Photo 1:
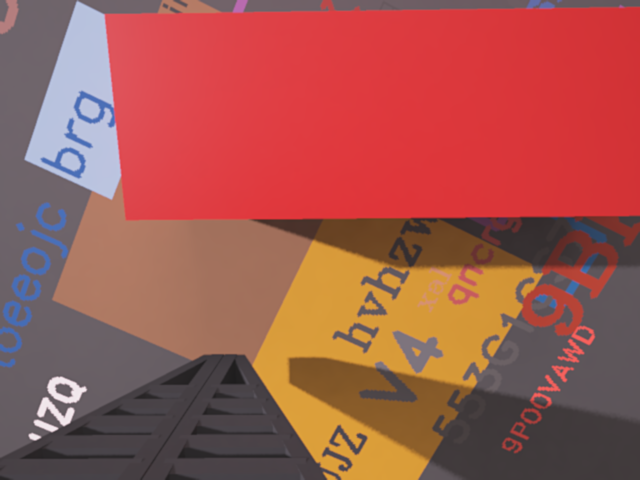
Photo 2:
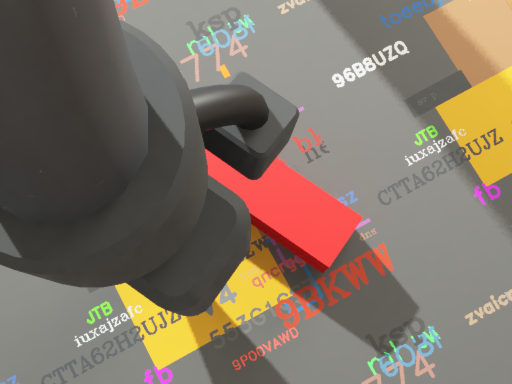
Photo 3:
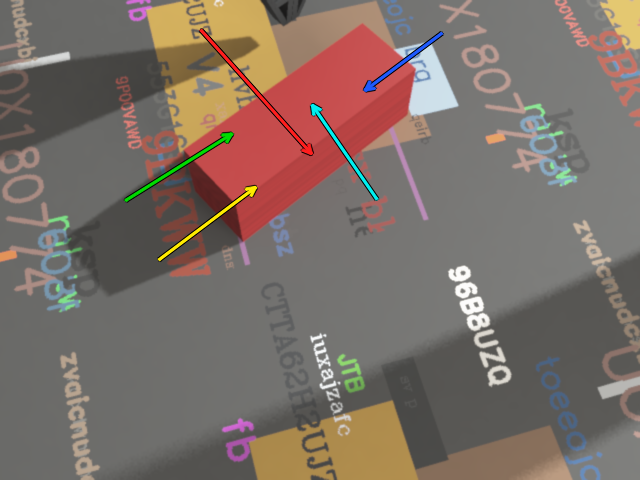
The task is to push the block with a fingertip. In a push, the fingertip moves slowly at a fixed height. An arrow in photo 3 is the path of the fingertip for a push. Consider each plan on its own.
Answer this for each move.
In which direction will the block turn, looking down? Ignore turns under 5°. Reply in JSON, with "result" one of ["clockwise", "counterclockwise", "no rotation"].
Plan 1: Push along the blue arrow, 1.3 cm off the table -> {"result": "no rotation"}
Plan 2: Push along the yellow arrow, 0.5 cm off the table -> {"result": "no rotation"}
